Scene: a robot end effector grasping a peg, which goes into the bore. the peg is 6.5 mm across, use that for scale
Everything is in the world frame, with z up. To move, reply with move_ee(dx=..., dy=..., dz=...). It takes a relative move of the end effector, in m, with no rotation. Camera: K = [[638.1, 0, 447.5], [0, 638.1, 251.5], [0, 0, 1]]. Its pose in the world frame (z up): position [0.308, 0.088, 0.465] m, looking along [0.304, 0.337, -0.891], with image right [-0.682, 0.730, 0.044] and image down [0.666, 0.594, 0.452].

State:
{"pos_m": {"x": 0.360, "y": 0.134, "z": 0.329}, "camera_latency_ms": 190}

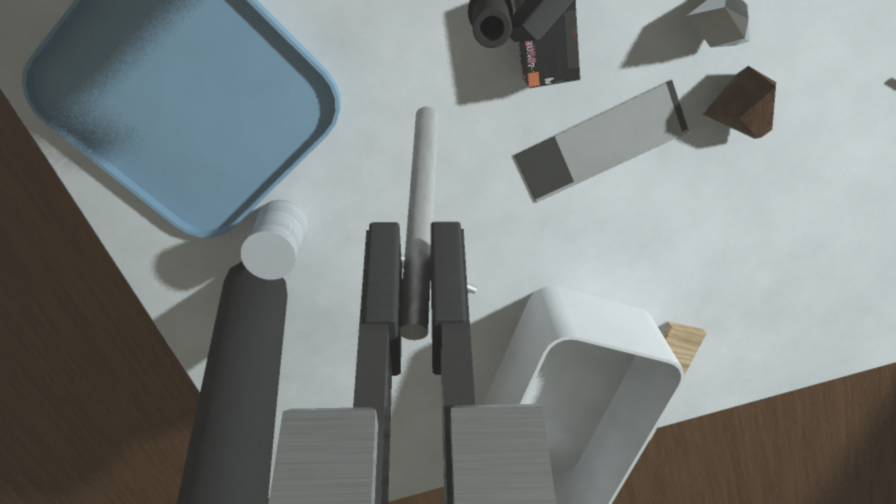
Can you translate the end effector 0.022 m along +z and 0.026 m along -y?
move_ee(dx=0.000, dy=-0.026, dz=0.022)
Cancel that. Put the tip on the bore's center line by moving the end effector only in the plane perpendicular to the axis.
move_ee(dx=-0.030, dy=-0.003, dz=0.003)
